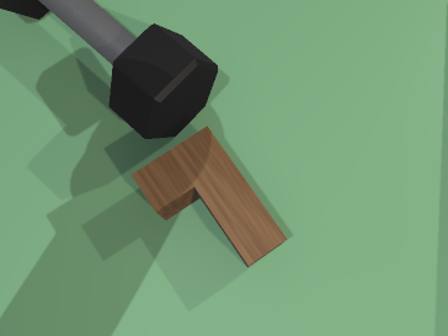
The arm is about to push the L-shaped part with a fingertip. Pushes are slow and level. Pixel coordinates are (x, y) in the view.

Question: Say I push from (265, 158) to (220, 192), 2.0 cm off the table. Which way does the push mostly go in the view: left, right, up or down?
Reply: left

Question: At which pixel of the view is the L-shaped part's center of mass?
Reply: (213, 196)

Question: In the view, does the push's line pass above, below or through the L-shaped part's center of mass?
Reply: Through it

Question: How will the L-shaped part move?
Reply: It slides along with almost no turn.
